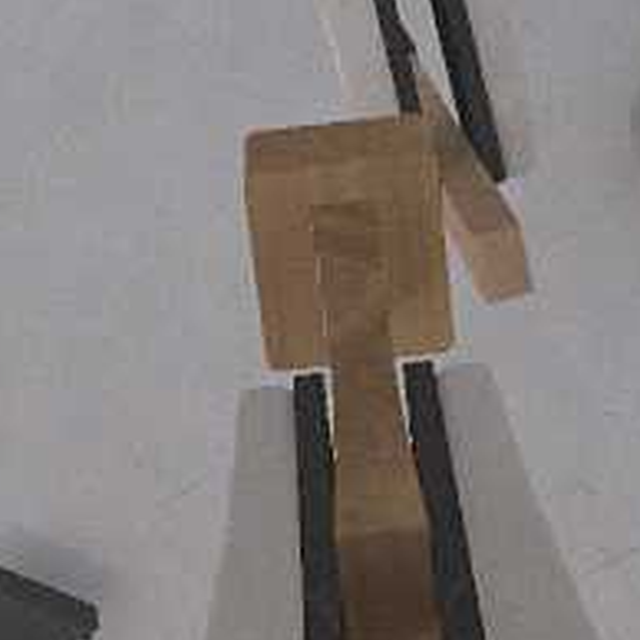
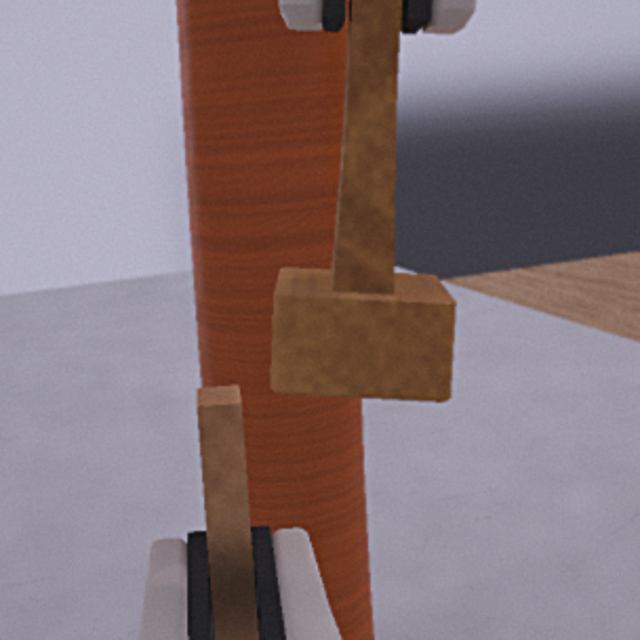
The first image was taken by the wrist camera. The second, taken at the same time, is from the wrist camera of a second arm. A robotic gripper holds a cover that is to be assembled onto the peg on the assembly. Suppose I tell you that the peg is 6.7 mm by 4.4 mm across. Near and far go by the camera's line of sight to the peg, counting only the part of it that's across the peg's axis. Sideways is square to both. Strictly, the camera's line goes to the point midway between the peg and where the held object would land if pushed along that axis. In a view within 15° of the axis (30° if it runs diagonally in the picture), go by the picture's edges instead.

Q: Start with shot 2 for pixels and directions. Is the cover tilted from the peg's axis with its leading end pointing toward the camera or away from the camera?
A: Toward
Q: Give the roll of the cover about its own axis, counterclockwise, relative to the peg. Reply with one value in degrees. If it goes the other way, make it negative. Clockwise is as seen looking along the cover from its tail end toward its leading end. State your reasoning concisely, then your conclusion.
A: Across its leading end, its midline runs from x=273, y=370 to x=440, y=379
Matched to the peg, that would run from x=273, y=372 to x=439, y=377
So it's rolled about 6° clockwise
=> -6
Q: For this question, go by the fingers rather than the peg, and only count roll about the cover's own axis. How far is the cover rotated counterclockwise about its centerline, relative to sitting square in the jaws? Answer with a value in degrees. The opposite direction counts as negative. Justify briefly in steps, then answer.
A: Across its leading end, its midline runs from x=273, y=370 to x=440, y=379
Square in the fingers, that would run from x=273, y=370 to x=440, y=379
So it's rolled about 0°
=> 0
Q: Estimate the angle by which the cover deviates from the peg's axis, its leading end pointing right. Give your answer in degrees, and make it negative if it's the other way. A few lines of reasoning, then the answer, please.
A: Leading end at x=356, y=374
30 mm back along its center line: x=372, y=46
If it were straight, that would be at x=336, y=46
The difference has a component of 36.6 px right
At about 11.28 px/mm, that's 36.6 / 11.28 = 3.2 mm
Its tail end leans asin(3.2 / 30) = 6° that way, so its leading end points left
=> -6
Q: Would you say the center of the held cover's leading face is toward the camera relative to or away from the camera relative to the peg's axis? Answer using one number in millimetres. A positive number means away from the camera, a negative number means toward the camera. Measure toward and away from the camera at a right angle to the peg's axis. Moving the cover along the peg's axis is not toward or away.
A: -9.4
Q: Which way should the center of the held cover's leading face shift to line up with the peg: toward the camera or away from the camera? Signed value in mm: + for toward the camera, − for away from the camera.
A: -9.4
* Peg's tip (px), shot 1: x=503, y=264
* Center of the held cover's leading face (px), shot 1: x=345, y=216
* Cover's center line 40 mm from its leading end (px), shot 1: x=379, y=511
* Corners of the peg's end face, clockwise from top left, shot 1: x=471, y=237, x=520, y=224, x=534, y=291, x=486, y=305
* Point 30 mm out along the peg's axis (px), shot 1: x=606, y=447
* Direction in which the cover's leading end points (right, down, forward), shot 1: [-0.02, -0.28, 0.96]
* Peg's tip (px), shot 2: x=218, y=395
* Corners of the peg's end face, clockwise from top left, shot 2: x=196, y=388, x=238, y=384, x=241, y=403, x=196, y=406
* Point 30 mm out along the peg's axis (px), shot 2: x=195, y=99
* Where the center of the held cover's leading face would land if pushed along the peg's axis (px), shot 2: x=359, y=415
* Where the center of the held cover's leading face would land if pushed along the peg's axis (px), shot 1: x=338, y=198
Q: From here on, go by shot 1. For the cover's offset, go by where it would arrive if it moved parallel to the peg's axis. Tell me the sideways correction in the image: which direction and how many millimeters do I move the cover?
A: Right, 10.5 mm
